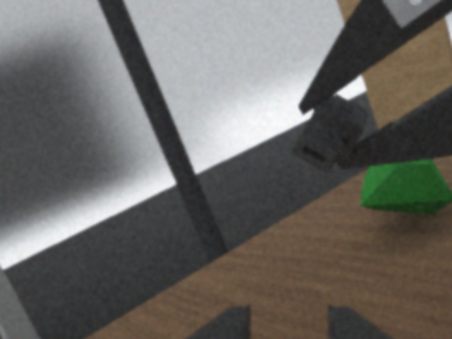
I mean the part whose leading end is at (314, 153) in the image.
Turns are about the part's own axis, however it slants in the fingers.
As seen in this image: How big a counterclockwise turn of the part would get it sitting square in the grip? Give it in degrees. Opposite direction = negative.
-28
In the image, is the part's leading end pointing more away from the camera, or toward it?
toward
